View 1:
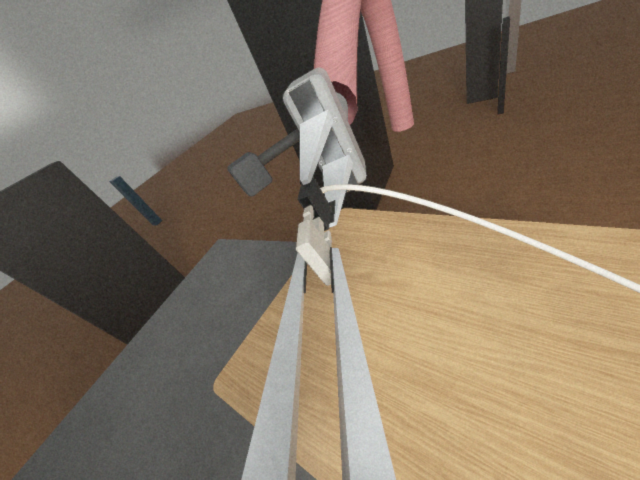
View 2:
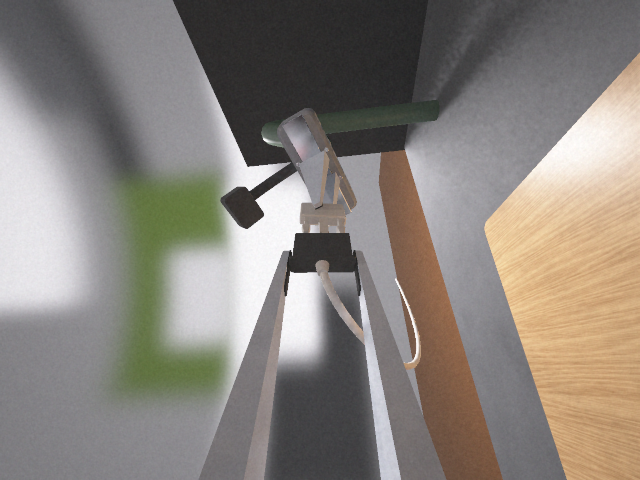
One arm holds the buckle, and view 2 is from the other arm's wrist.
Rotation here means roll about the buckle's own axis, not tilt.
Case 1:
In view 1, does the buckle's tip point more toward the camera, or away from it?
Away
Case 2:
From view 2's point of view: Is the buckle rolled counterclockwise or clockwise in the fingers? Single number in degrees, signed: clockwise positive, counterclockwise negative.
31
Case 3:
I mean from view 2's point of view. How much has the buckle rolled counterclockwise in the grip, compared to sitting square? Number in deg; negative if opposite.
-31
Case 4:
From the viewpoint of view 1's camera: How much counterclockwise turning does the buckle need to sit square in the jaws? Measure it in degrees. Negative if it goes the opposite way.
-31
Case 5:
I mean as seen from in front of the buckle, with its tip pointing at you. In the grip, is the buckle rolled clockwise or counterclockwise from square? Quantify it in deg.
Clockwise, 31 degrees
